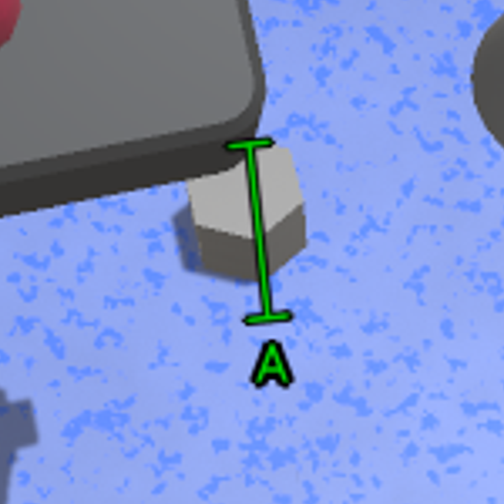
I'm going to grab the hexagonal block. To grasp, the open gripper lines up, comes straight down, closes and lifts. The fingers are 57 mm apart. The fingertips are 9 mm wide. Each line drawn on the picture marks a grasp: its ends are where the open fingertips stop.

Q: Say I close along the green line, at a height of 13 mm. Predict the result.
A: It's held firmly, and lifts cleanly.
